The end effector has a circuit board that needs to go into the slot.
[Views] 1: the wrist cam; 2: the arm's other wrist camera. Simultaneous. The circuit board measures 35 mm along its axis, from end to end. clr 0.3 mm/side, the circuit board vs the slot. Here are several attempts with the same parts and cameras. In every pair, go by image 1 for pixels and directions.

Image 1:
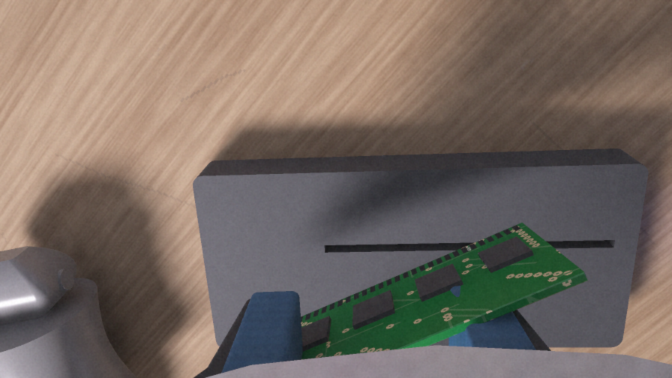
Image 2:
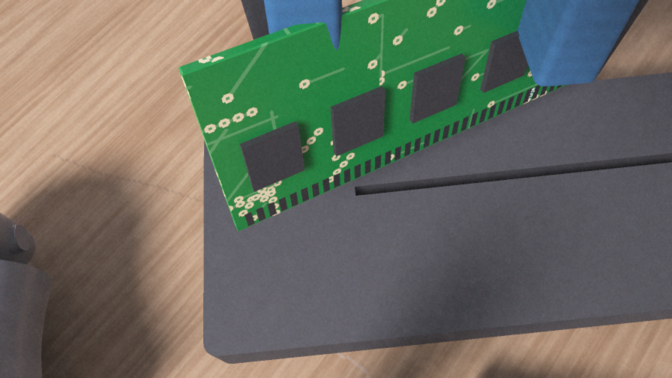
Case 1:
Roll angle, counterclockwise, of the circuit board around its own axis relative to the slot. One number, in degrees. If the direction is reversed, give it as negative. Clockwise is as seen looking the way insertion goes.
22.5
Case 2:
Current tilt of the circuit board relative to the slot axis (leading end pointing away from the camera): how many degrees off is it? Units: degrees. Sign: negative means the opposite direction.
10.8
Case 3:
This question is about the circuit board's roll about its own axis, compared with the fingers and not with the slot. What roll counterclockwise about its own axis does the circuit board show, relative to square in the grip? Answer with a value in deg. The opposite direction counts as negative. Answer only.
22.3
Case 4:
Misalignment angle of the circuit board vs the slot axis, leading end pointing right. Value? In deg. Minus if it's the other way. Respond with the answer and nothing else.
-3.2
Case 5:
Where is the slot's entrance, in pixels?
[466, 246]

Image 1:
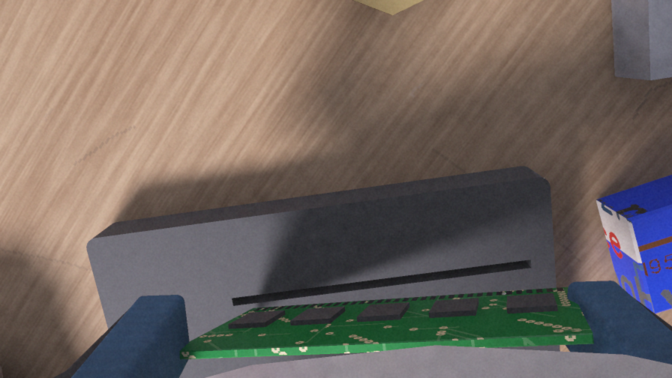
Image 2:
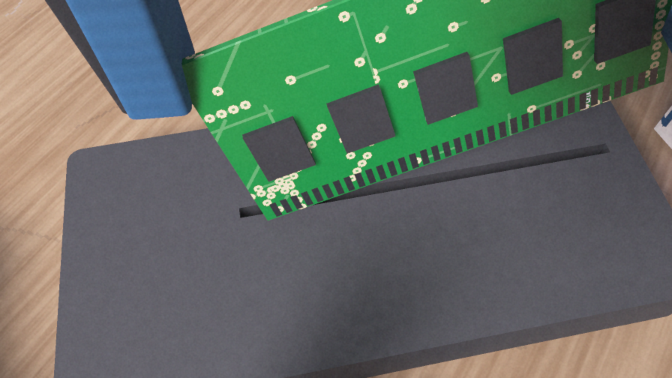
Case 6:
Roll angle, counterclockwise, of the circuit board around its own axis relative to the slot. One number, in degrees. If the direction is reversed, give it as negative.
1.2
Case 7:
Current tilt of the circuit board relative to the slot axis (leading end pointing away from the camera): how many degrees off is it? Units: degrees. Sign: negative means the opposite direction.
14.8
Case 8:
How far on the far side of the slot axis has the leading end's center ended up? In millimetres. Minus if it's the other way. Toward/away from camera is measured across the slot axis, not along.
0.9
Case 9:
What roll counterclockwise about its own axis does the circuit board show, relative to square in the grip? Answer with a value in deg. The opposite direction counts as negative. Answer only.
5.3
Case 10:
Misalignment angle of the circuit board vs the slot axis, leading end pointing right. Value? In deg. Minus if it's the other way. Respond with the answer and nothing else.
13.8
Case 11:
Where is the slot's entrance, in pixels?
[379, 283]
